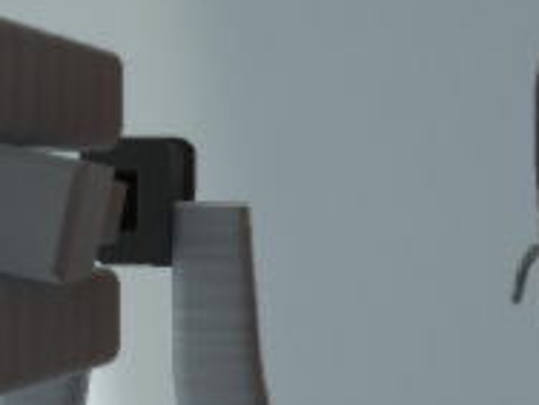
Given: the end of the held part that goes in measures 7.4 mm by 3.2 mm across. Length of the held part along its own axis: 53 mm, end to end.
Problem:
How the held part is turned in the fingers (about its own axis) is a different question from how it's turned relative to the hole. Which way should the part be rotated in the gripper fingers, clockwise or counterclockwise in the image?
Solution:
Counterclockwise
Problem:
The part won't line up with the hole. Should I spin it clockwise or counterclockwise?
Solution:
Spin it 11° counterclockwise.
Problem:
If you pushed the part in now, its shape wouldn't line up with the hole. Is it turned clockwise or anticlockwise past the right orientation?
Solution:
It's turned clockwise past it.
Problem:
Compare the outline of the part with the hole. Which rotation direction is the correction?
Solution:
Counterclockwise
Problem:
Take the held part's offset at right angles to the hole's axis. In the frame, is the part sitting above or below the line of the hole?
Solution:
Below
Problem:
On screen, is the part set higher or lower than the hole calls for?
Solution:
lower
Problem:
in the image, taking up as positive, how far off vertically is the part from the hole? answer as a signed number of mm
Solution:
-1.3 mm
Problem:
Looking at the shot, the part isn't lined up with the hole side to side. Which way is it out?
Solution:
Left
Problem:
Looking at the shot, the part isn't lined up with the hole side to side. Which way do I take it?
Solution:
Right
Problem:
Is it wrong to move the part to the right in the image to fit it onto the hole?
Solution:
No
